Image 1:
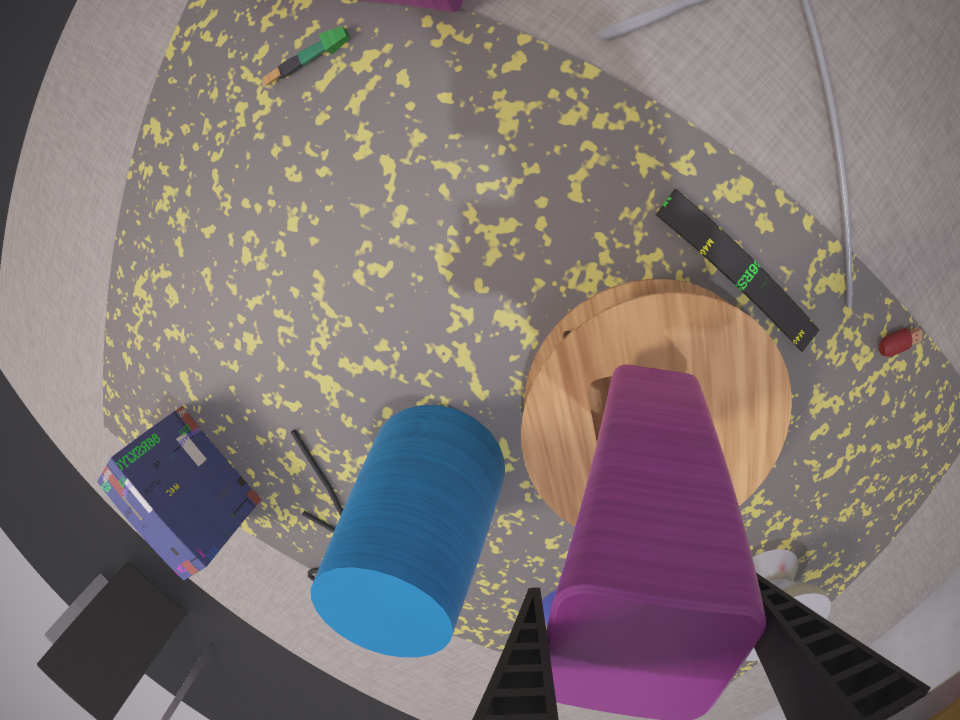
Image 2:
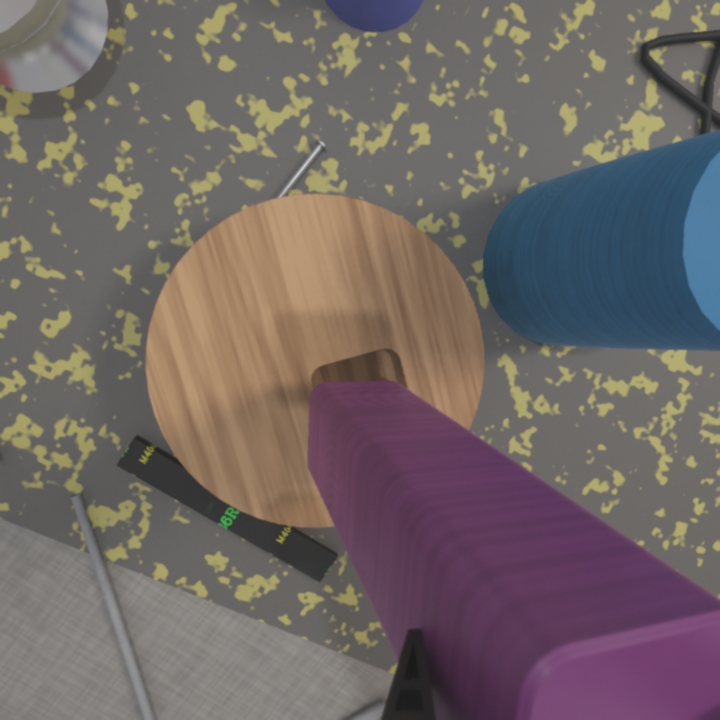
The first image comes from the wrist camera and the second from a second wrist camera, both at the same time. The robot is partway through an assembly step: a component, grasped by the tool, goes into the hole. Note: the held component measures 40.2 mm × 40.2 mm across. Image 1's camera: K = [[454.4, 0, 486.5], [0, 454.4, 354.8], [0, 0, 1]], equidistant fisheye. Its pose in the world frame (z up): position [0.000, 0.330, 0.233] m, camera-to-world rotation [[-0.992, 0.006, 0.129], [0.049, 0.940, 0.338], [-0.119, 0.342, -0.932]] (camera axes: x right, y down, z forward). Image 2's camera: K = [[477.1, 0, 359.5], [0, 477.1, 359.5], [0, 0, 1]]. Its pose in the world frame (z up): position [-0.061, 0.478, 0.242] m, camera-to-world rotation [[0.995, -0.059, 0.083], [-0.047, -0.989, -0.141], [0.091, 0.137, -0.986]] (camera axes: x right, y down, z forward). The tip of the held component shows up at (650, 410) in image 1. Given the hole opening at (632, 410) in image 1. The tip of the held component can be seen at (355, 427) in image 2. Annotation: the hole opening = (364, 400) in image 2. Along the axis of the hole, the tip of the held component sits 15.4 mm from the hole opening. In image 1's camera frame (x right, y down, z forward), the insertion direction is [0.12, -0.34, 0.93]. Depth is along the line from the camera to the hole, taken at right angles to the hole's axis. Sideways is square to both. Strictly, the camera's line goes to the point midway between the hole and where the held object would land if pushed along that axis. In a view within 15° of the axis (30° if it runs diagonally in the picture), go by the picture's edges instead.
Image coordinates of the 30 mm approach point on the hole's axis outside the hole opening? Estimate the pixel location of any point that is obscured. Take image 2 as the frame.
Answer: (371, 418)
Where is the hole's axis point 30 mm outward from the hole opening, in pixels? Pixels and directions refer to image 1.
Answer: (644, 441)
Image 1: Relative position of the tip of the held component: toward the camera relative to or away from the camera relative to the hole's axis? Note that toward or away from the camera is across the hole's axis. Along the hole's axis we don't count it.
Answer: Toward
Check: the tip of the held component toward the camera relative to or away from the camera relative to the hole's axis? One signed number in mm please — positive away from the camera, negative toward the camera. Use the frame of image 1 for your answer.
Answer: -4.7
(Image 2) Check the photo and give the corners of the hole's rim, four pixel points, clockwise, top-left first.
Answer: (307, 369), (396, 344), (418, 430), (331, 455)
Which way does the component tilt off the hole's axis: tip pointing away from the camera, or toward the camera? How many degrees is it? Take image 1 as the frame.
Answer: Away, 9 deg
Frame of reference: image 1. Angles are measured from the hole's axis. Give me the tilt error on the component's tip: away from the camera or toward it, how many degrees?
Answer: Away from the camera, 9°
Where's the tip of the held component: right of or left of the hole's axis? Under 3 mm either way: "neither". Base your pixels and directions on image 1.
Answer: Right
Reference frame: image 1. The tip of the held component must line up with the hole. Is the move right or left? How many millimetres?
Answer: Left, 8.0 mm
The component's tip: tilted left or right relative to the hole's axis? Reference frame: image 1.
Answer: Right
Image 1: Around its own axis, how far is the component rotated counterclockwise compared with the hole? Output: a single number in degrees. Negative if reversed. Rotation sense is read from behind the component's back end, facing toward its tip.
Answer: -17
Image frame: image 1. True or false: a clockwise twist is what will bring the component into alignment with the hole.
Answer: False
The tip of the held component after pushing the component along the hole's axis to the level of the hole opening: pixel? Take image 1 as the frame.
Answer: (644, 396)
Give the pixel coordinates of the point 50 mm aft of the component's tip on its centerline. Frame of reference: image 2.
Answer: (401, 481)
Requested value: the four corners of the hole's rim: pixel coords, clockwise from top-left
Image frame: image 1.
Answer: (585, 381), (667, 363), (675, 436), (598, 452)
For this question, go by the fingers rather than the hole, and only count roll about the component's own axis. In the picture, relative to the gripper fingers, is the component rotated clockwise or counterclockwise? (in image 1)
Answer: It's rotated clockwise.
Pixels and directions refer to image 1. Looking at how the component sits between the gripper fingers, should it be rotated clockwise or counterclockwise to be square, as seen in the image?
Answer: Counterclockwise
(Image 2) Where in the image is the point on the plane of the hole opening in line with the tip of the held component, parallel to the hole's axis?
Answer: (353, 418)
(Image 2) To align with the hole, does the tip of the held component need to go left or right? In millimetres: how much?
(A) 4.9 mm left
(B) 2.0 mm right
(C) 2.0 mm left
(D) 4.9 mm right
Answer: D
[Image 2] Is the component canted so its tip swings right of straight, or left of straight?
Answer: Left
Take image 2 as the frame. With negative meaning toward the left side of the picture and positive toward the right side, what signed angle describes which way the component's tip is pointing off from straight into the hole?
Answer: -12°
